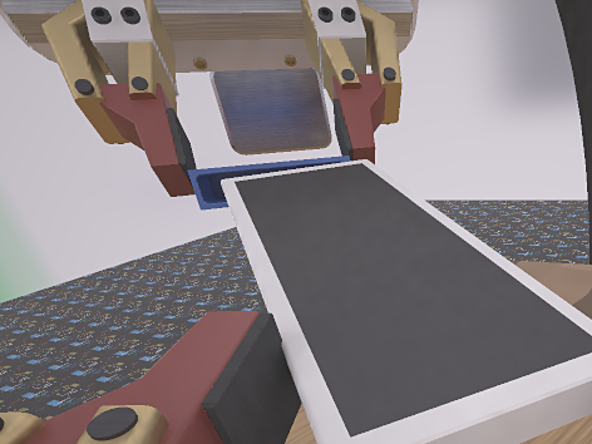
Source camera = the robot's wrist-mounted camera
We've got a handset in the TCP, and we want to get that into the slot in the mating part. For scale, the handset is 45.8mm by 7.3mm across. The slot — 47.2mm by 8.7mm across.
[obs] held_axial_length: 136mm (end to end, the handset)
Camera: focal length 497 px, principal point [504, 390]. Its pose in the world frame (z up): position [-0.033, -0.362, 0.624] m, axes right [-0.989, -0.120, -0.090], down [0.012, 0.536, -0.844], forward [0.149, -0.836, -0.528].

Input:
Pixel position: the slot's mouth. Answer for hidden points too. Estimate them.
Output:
[277, 182]
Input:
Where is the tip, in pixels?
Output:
[300, 180]
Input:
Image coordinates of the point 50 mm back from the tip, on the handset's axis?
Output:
[341, 228]
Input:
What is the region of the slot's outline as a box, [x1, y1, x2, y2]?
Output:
[195, 161, 350, 204]
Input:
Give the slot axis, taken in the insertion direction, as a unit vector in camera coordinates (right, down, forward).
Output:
[-0.38, -0.37, 0.85]
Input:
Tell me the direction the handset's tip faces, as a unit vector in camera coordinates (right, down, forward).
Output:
[-0.49, -0.53, 0.69]
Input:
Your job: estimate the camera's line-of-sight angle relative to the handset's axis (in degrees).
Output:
16°
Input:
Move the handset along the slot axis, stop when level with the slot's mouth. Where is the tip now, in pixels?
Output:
[299, 180]
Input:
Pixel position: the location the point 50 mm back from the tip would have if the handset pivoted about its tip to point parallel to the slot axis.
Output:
[308, 182]
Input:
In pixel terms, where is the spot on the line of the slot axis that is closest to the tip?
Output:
[277, 182]
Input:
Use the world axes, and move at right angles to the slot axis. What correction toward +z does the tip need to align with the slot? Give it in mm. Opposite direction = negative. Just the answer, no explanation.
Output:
0
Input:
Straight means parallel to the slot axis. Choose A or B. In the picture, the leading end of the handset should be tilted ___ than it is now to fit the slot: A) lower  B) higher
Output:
A
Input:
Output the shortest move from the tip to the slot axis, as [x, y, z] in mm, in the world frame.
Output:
[6.2, 3.6, 0.4]
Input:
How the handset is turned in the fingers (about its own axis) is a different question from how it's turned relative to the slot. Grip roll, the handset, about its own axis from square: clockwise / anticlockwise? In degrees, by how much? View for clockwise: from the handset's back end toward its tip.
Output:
Anticlockwise, 1°
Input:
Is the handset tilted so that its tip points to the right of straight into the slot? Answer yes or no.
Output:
no
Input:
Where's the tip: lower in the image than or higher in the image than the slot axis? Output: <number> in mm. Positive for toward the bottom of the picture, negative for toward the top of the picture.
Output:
-1
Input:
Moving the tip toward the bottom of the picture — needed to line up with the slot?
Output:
Yes
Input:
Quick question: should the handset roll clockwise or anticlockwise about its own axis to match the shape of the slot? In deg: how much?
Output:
Clockwise, 2°
